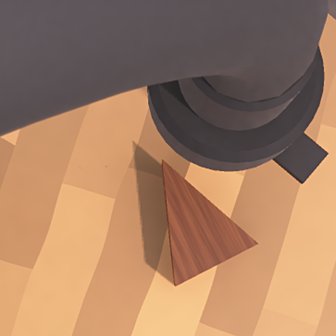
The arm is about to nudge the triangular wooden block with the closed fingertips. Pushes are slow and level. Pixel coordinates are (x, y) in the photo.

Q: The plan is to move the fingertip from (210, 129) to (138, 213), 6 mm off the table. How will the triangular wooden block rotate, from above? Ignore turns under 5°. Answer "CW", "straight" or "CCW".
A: CCW
